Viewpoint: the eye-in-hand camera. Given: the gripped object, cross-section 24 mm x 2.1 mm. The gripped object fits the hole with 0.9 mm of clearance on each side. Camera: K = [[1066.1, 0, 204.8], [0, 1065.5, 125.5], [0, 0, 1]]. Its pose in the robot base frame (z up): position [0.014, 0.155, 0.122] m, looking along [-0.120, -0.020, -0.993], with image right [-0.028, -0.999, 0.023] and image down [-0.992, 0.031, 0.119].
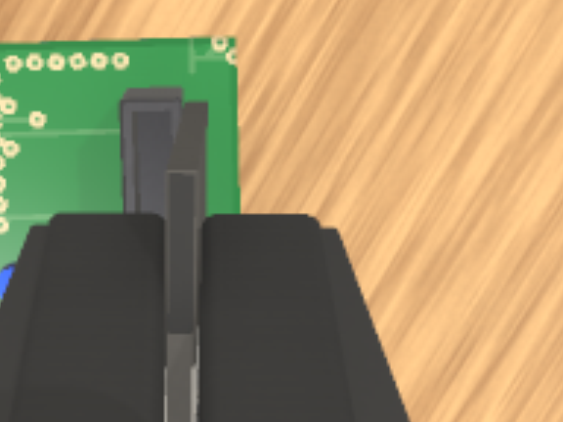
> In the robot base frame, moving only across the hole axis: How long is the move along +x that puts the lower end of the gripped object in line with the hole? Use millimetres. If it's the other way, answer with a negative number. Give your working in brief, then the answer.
Move right ≈ -3.9 mm, along [-0.03, -1.00, 0.00]
Move down in the image ≈ 2.3 mm, along [-1.00, 0.03, 0.00]
x: -3.9 × -0.03 + 2.3 × -1.0 = -2.2 mm
Answer: -2.2
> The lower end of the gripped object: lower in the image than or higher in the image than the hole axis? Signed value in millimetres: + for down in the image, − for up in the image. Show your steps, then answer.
Leading end at [195, 222], hole at [155, 238]
Gap along the axis ≈ 3.5 mm
Pushed straight in, it lands at [194, 215]
Its miss has a component of 22.7 px up in the image
Scale that way ≈ 9.73 px/mm
Offset = 22.7 / 9.73 = 2.3 mm
Answer: -2.3
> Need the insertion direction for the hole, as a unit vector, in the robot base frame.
[0.00, 0.00, -1.00]
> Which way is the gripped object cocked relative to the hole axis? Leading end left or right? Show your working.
Leading end at [195, 222]
30 mm back along its center line: [181, 333]
If it were straight, that would be at [201, 313]
The difference has a component of 20.0 px left
At about 14.36 px/mm, that's 20.0 / 14.36 = 1.4 mm
Its rear end leans asin(1.4 / 30) = 3° that way, so its leading end points right
Answer: right
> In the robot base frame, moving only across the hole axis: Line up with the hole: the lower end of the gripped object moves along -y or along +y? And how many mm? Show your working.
Move right ≈ -3.9 mm, along [-0.03, -1.00, 0.00]
Move down in the image ≈ 2.3 mm, along [-1.00, 0.03, 0.00]
y: -3.9 × -1.0 + 2.3 × 0.03 = 4.0 mm
Answer: 4.0 mm +y
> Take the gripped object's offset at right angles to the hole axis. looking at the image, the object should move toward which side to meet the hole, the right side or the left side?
the left side
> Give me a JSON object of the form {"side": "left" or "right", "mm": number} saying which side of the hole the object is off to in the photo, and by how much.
{"side": "right", "mm": 3.9}
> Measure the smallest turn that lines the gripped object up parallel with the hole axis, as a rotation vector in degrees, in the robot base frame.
[3, 3, 0]
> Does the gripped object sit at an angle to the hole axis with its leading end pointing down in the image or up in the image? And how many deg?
3 degrees up
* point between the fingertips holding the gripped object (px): [184, 274]
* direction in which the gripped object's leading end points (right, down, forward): [0.02, -0.17, 0.99]
